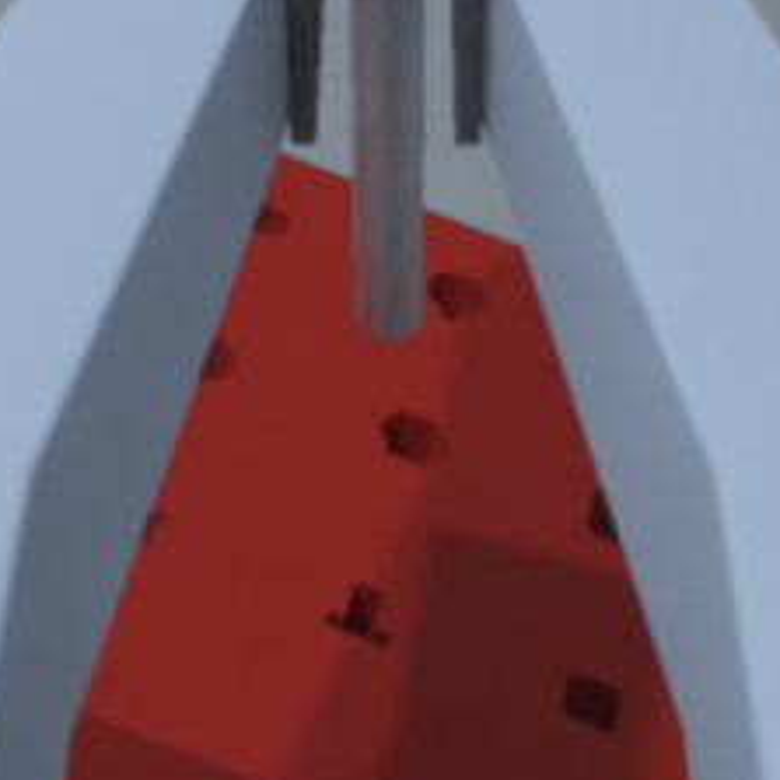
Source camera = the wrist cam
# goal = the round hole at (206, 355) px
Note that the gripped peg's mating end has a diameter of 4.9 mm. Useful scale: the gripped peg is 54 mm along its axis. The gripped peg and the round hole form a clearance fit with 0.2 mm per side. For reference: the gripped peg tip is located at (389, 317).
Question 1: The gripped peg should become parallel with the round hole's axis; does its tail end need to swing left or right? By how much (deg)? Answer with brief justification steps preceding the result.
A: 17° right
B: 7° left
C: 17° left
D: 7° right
Lower end at (389, 317)
20 mm back along its center line: (387, 102)
If it were straight, that would be at (478, 103)
The difference has a component of 85.2 px left
At about 14.95 px/mm, that's 85.2 / 14.95 = 5.7 mm
Its tail end leans asin(5.7 / 20) = 17° that way, so its lower end points right
Final answer: A
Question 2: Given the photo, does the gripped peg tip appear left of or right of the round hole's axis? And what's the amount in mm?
12.0 mm right
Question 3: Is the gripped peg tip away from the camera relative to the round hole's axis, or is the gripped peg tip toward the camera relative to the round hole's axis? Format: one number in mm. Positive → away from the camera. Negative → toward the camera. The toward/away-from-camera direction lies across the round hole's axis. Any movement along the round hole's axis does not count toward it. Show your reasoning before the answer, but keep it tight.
Lower end at (389, 317), round hole at (206, 355)
Gap along the axis ≈ 21.2 mm
Pushed straight in, it lands at (306, 516)
Its miss has a component of 112.5 px toward the camera
Scale that way ≈ 9.08 px/mm
Offset = 112.5 / 9.08 = 12.4 mm
Final answer: -12.4
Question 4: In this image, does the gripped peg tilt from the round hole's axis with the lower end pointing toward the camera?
No
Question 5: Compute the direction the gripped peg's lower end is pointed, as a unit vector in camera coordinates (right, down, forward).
[0.00, 0.83, 0.56]
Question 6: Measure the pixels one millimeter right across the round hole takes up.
12.3
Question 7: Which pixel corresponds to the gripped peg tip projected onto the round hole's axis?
(277, 159)
